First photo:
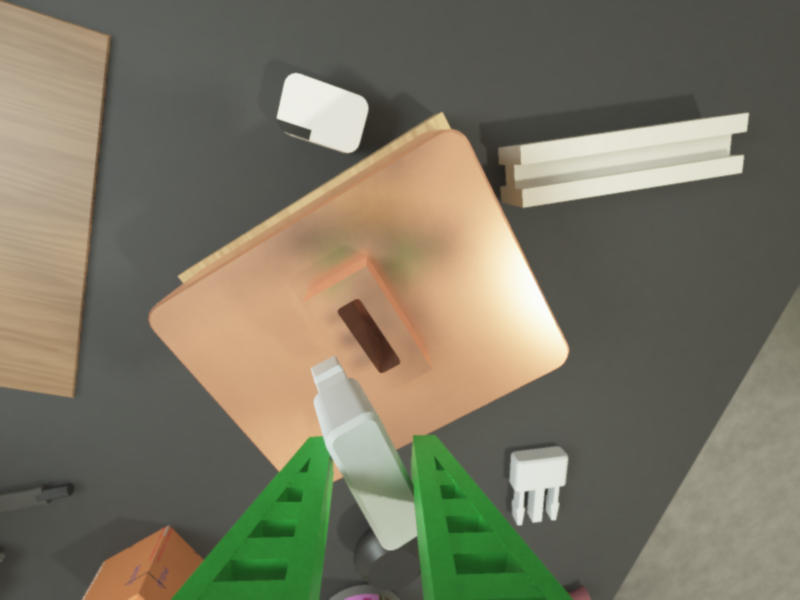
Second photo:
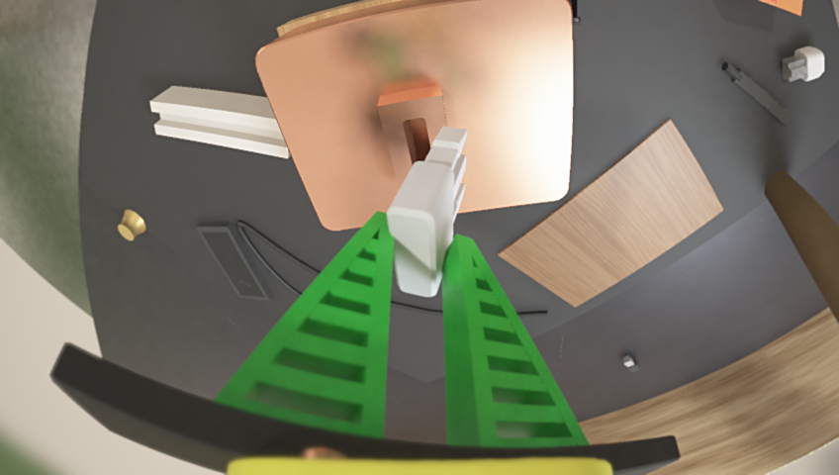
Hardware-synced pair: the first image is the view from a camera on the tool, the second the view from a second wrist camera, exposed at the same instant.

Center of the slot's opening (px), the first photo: (369, 337)
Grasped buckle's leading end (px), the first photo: (341, 395)
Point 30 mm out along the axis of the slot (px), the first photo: (368, 393)
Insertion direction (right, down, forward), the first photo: [-0.05, -0.36, 0.93]
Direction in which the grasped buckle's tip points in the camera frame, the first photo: [-0.30, -0.19, 0.93]
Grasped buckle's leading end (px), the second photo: (454, 159)
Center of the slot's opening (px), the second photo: (420, 150)
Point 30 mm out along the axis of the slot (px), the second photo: (420, 202)
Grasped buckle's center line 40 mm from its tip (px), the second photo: (414, 254)
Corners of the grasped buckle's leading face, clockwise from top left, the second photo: (442, 126), (467, 129), (465, 189), (443, 186)
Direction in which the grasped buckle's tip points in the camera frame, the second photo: [0.29, -0.69, 0.66]
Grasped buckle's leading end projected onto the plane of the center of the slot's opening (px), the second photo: (450, 135)
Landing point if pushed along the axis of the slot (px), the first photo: (345, 365)
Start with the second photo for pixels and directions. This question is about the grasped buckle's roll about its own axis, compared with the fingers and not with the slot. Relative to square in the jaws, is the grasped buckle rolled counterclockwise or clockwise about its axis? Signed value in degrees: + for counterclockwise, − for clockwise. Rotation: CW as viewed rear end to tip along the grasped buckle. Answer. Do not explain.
+25
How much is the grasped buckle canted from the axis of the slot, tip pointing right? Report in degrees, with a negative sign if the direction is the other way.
+17
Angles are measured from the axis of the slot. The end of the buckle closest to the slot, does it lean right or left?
It leans right.
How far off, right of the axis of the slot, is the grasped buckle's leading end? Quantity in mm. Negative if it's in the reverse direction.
+11.0
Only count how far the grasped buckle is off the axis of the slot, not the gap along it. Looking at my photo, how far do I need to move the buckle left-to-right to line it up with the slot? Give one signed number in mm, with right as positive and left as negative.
-11.0 mm
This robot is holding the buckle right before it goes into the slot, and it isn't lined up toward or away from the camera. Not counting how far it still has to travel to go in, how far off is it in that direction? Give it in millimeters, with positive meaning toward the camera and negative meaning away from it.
+5.1 mm
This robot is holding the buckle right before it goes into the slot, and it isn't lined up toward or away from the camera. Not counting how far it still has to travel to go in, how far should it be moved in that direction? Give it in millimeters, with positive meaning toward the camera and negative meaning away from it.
-5.1 mm
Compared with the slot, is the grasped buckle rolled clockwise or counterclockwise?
Clockwise
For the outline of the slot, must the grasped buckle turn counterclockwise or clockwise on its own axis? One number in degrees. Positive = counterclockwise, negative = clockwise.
+8
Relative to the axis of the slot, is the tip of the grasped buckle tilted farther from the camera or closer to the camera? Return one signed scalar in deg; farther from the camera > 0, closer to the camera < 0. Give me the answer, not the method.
-2
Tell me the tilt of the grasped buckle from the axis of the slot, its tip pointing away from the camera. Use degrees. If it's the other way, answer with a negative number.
-2
